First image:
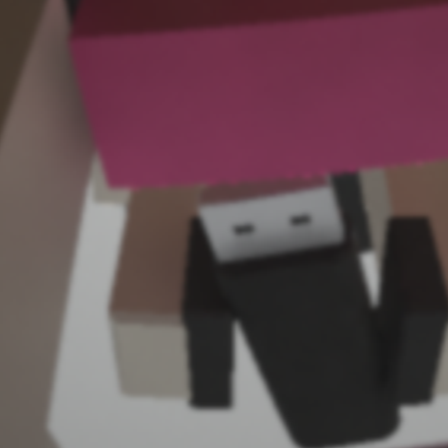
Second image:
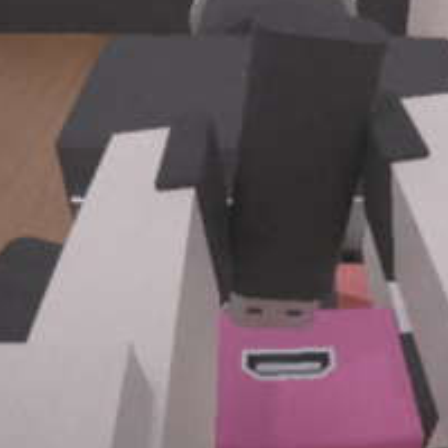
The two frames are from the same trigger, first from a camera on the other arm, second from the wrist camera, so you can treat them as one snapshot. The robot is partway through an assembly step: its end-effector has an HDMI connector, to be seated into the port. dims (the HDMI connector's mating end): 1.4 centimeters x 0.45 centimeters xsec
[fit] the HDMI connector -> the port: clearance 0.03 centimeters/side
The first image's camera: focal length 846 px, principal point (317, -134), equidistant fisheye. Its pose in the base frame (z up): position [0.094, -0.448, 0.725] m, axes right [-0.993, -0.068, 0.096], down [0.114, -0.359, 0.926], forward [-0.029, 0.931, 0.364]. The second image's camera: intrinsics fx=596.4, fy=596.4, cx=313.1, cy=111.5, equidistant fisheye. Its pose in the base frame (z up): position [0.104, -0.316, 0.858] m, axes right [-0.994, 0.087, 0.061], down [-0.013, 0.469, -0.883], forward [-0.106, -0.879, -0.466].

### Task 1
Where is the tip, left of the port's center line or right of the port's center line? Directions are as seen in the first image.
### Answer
Left

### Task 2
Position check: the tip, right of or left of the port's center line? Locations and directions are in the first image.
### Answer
Left

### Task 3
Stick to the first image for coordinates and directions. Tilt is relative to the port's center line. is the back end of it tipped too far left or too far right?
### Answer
right

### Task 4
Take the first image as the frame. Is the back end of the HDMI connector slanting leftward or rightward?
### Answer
It slants rightward.

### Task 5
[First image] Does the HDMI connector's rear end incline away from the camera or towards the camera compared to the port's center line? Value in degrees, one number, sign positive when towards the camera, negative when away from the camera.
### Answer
1

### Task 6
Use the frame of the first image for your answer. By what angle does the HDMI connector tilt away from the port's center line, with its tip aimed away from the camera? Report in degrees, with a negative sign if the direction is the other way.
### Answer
1
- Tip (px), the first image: (262, 182)
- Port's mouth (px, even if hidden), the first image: (279, 90)
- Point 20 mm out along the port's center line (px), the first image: (298, 232)
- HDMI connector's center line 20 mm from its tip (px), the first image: (301, 299)
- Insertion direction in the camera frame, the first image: [-0.08, -0.93, -0.36]
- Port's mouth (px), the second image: (288, 364)
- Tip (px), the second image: (270, 319)
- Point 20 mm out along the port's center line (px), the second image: (290, 283)
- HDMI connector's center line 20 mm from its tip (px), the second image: (287, 222)
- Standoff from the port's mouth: 0.0123 m
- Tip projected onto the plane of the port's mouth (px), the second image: (271, 366)
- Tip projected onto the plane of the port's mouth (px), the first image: (248, 90)

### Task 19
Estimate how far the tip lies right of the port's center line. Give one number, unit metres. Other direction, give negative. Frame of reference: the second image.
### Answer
-0.0030

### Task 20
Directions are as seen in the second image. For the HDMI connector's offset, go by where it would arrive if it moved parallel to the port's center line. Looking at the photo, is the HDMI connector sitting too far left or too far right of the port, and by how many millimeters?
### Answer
Too far left, 3.0 mm
